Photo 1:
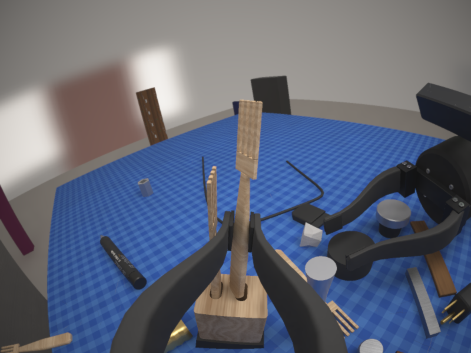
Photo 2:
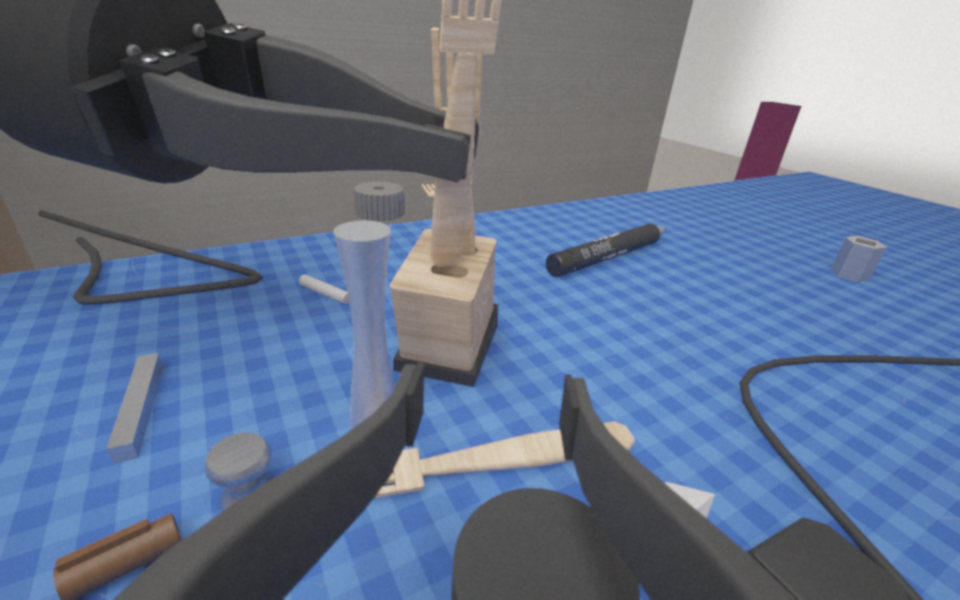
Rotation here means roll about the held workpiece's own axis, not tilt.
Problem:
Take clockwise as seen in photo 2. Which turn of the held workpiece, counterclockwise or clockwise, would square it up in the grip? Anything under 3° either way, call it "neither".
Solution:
clockwise
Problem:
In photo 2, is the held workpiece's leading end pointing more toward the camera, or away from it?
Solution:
away
